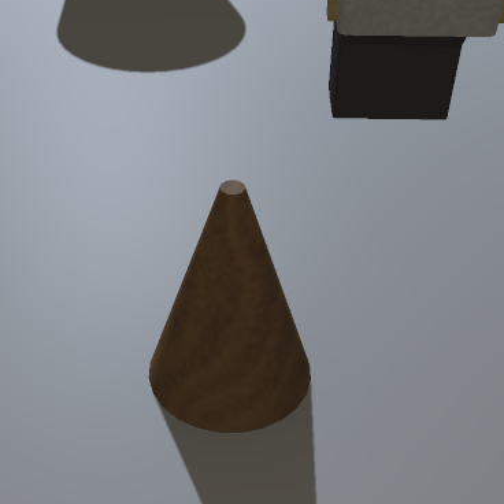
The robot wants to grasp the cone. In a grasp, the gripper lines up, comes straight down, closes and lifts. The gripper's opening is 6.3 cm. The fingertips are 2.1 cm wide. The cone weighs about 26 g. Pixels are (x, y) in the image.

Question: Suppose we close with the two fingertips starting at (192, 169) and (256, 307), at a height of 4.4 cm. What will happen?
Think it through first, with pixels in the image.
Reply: Way in: clear.
The fingers overlap it by 2.1 cm from their tips.
Width at the pads: 1.8 cm
Once gripped, the pads press on it about 15° from head-on.
Weight: about 26 g
Center of mass: (230, 323), 0.0 cm horizontally from the middle of where it's gripped
The pads can hold that.
Answer: It's held firmly, and lifts cleanly.
